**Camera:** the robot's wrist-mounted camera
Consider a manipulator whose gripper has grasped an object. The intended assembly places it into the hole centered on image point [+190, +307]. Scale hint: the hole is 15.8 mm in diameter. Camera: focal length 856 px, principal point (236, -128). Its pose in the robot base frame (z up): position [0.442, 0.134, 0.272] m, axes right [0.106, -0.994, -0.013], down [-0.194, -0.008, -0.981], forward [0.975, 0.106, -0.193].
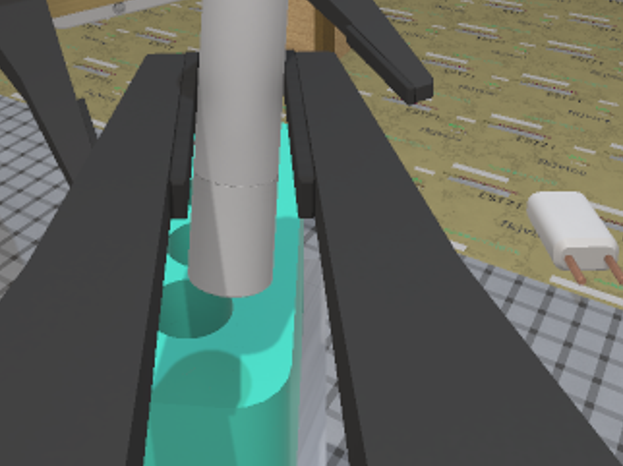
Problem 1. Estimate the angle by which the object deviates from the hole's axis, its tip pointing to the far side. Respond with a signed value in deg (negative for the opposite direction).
-9
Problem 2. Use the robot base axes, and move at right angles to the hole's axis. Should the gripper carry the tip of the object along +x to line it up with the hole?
Yes
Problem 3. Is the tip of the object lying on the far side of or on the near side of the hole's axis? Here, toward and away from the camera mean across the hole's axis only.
Near side
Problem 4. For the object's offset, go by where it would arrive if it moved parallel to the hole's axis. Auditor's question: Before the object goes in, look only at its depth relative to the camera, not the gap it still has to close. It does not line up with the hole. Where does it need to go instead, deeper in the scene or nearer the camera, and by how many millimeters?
Deeper in the scene, 10.4 mm
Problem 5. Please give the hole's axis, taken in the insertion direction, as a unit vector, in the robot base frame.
[0.00, 0.00, -1.00]
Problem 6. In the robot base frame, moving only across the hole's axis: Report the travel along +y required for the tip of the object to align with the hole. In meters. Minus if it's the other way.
+0.0086
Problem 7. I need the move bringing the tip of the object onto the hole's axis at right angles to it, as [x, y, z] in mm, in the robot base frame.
[9.2, 8.6, 0.0]
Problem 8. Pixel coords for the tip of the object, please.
(230, 277)
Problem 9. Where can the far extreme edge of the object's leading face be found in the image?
(228, 256)
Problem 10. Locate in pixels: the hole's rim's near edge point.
(189, 338)
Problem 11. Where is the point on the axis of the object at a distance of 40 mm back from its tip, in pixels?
(243, 41)
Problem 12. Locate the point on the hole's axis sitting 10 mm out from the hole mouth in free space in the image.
(188, 258)
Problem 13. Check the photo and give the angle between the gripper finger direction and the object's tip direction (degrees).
101°
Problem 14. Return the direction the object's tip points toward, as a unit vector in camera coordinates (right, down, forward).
[-0.05, 1.00, 0.03]
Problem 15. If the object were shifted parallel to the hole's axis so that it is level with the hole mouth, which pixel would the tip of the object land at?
(231, 347)
